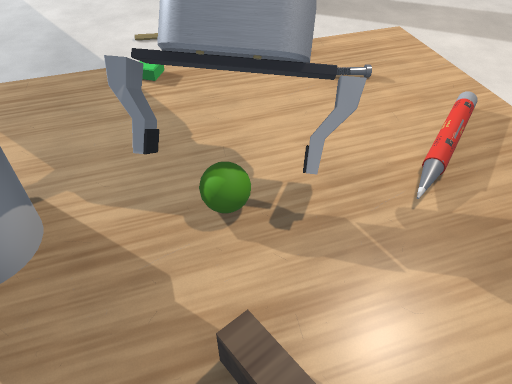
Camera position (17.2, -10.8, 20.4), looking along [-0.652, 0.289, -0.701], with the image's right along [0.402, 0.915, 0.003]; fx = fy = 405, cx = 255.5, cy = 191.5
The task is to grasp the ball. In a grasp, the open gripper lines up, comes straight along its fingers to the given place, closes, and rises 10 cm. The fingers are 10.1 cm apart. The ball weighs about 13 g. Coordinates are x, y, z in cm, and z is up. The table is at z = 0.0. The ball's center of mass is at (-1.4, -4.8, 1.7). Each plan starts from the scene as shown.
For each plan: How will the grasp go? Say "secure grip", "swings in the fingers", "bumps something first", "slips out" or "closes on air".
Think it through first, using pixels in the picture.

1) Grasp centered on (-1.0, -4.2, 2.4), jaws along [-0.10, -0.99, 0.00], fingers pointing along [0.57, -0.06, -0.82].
Open fingertips: (157, 197) and (307, 165)
Their height above the table: 2.4 cm
Way in: clear.
The fingers overlap it by 1.4 cm from their tips.
Width at the pads: 3.3 cm
Once gripped, the pads press on it about 15° from head-on.
Weight: about 13 g
Center of mass: (225, 187)
The pads can hold that.
Answer: secure grip

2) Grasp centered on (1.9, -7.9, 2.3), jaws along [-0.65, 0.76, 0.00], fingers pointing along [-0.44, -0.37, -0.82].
Open fingertips: (141, 299) and (236, 177)
Their height above the table: 2.3 cm
Way in: a finger hits the ball at (240, 169).
Answer: bumps something first

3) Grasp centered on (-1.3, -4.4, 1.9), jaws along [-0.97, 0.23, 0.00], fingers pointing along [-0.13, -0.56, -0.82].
Open fingertips: (221, 138) and (243, 243)
Their height above the table: 1.9 cm
Way in: clear.
The fingers overlap it by 1.3 cm from their tips.
Width at the pads: 3.2 cm
Once gripped, the pads press on it about 15° from head-on.
Weight: about 13 g
Center of mass: (225, 187)
The pads can hold that.
Answer: secure grip

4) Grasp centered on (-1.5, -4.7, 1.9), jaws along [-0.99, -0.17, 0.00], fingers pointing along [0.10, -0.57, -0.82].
Open fingertips: (192, 144) and (270, 232)
Their height above the table: 1.9 cm
Way in: clear.
The fingers overlap it by 1.5 cm from their tips.
Width at the pads: 3.3 cm
Once gripped, the pads press on it about 15° from head-on.
Weight: about 13 g
Center of mass: (225, 187)
The pads can hold that.
Answer: secure grip
